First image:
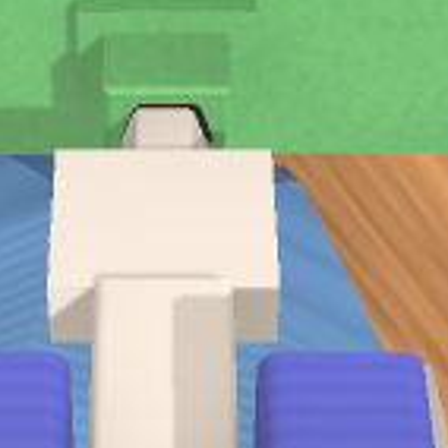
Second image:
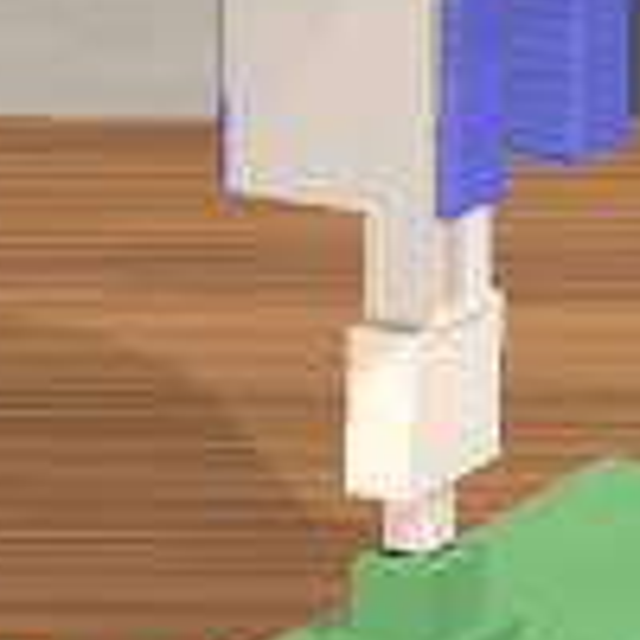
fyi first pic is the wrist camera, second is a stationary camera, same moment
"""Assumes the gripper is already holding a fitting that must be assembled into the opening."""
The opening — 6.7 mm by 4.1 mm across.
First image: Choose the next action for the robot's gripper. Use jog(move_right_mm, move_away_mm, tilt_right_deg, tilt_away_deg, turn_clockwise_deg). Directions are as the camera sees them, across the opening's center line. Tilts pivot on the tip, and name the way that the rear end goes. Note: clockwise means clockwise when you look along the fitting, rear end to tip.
jog(0.3, 0.0, 0, 0, 0)
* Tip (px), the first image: x=163, y=126
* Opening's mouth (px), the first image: x=167, y=124
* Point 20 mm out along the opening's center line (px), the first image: x=169, y=330
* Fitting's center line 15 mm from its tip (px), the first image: x=163, y=276
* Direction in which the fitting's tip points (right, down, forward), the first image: [0.00, -0.66, 0.76]
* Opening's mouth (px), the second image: x=419, y=546
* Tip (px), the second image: x=421, y=543
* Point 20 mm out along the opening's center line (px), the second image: x=424, y=291
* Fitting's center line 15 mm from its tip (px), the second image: x=425, y=352
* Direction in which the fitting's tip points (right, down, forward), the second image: [0.00, 0.98, 0.18]
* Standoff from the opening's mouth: 0.2 mm
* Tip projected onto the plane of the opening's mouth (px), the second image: x=421, y=545
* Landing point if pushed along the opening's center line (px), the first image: x=163, y=124
